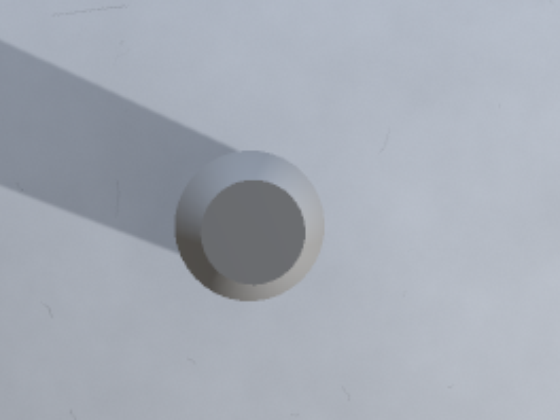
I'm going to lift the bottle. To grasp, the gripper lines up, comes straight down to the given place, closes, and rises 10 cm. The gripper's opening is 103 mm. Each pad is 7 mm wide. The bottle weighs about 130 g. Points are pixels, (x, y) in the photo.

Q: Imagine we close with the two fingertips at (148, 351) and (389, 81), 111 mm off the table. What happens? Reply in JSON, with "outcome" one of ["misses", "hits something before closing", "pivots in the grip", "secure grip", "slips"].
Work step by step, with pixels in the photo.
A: Way in: clear.
The fingers overlap it by 18 mm from their tips.
Width at the pads: 27 mm
Once gripped, the pads press on it head-on.
Weight: about 130 g
Center of mass: (247, 222), 1 mm horizontally from the middle of where it's gripped
The pads can hold that.
Answer: {"outcome": "secure grip"}
